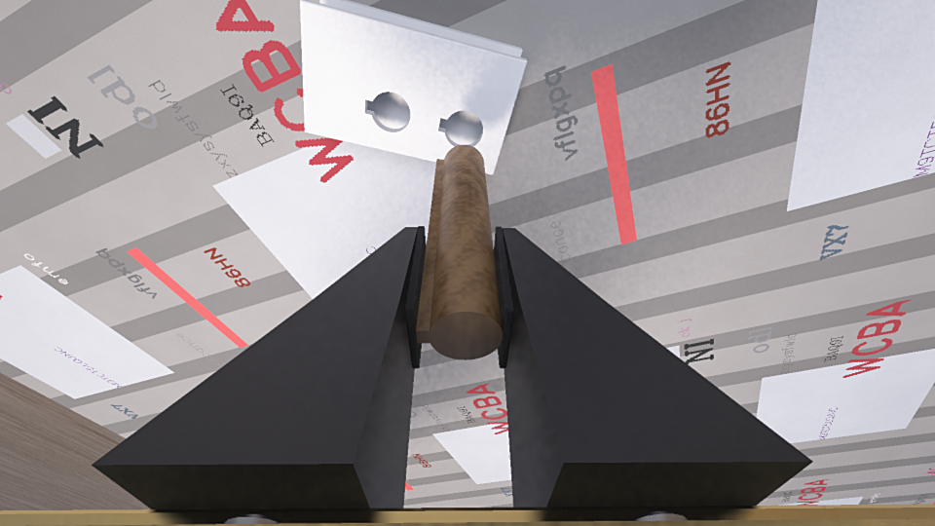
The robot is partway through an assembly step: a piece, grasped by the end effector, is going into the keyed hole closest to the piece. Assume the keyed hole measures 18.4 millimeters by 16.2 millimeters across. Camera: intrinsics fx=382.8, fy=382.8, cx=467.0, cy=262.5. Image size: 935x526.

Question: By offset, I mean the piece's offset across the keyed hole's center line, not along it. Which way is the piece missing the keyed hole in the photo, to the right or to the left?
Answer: It's missing it to the right.

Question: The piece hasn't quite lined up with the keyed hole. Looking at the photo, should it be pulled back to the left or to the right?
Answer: It should be pulled back to the left.

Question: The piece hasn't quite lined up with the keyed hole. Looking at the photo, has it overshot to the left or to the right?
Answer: It has overshot to the right.

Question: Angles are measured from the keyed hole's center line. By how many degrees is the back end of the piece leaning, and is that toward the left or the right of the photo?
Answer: 2°, toward the right.

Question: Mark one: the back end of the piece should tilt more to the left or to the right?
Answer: left

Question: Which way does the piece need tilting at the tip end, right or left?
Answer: Right

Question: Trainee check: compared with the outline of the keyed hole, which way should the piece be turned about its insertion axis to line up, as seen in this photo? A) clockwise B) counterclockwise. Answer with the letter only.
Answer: A

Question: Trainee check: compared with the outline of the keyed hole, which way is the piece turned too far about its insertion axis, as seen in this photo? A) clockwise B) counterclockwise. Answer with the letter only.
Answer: B

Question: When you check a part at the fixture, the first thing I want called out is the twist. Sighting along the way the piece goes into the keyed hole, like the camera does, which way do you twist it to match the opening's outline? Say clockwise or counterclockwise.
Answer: clockwise
